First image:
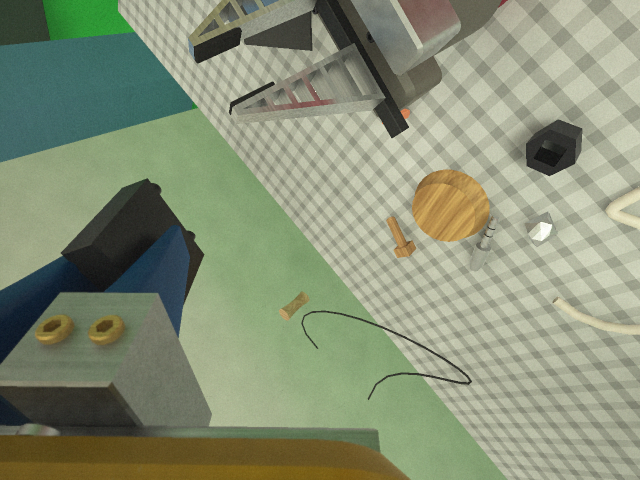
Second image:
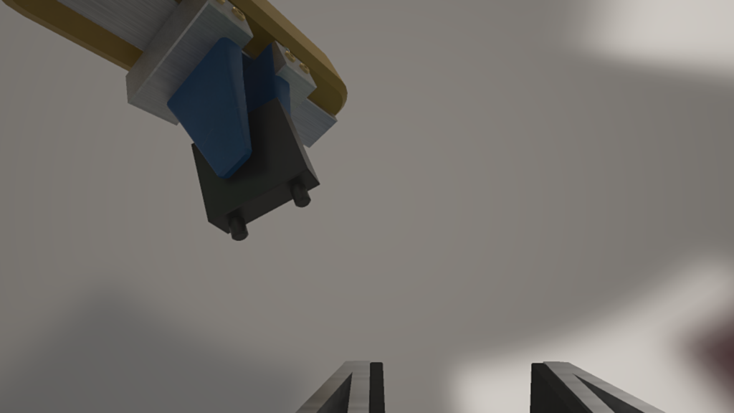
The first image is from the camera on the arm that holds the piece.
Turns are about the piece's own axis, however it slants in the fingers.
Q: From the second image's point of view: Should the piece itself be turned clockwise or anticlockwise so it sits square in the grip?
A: Anticlockwise
